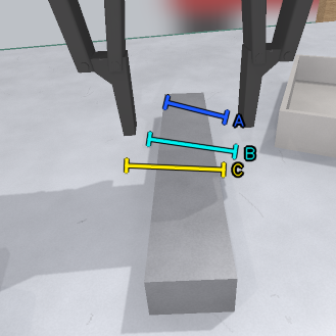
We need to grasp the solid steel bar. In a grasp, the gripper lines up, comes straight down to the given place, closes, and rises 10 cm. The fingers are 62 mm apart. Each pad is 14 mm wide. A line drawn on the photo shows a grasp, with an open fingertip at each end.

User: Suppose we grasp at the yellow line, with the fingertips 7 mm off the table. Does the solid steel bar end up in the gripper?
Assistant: Yes.
